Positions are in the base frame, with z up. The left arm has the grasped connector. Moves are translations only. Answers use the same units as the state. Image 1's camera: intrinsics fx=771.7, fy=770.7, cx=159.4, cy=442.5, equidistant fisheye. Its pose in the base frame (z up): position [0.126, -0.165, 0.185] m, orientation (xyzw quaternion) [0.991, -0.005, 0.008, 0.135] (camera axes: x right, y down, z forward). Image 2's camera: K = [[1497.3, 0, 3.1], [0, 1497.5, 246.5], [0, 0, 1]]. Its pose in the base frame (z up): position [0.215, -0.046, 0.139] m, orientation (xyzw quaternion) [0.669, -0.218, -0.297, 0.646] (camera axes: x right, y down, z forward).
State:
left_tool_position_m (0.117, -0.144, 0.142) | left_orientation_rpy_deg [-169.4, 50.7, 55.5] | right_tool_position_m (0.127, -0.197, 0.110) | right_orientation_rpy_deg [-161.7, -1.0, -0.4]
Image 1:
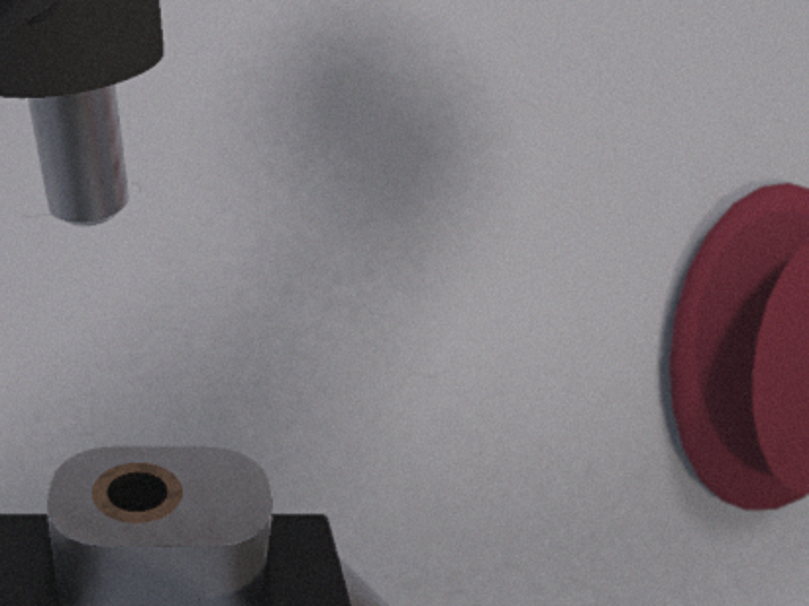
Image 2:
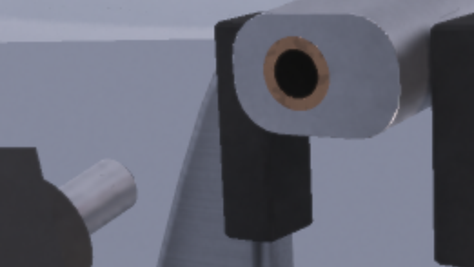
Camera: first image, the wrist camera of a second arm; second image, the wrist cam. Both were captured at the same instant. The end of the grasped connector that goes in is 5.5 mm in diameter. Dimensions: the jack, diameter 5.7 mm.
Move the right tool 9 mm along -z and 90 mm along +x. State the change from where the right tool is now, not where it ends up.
(0.090, 0.000, -0.009)

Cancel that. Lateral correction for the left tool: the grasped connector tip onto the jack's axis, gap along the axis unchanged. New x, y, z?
(0.120, -0.143, 0.138)
